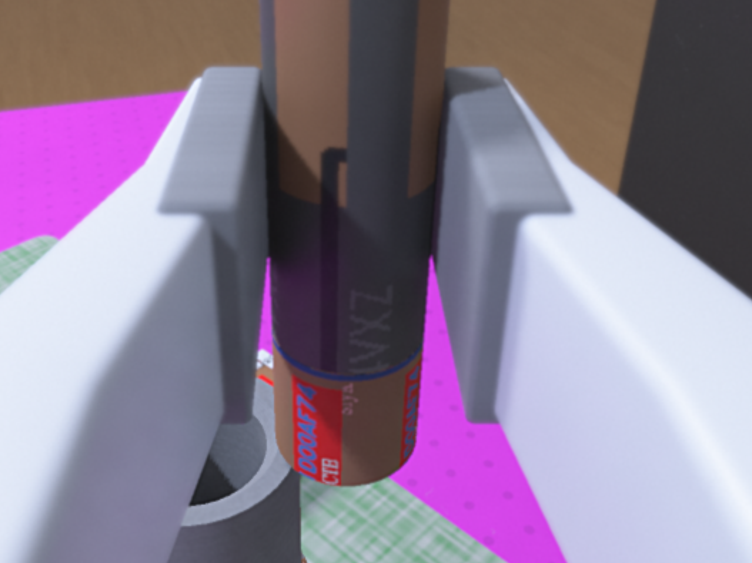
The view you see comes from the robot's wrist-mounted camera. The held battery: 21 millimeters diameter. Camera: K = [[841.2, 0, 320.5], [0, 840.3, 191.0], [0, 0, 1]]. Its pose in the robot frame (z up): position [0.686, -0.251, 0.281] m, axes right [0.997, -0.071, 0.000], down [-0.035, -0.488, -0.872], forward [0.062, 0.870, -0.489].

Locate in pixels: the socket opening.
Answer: (193, 437)
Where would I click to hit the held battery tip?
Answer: (345, 432)
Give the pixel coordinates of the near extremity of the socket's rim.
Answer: (190, 496)
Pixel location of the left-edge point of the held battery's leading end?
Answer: (275, 436)
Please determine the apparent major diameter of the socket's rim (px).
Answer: 148 px
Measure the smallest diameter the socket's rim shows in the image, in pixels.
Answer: 106 px
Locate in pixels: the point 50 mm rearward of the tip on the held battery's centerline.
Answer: (351, 126)
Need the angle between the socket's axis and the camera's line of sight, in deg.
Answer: 45 degrees
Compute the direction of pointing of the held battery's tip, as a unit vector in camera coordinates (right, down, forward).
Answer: [0.00, 0.87, 0.49]
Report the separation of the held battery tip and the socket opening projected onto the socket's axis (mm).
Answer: 1.5 mm
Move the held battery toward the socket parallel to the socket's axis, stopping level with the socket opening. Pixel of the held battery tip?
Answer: (345, 440)
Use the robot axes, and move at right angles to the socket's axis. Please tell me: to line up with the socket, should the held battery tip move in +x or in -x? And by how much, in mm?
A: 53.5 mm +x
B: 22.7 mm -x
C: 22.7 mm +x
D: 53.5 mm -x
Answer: B
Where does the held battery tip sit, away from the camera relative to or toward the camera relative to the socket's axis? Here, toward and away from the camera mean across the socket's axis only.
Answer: Toward
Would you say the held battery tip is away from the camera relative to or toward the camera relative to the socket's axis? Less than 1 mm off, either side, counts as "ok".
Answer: Toward
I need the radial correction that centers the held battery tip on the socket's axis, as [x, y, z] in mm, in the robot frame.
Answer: [-22.7, 2.0, 0.0]
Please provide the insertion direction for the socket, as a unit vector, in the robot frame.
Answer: [0.00, 0.00, -1.00]
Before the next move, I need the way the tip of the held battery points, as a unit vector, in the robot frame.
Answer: [0.00, 0.00, -1.00]
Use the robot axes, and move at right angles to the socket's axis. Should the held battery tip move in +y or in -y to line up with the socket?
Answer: +y
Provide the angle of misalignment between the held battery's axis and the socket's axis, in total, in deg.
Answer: 0 degrees
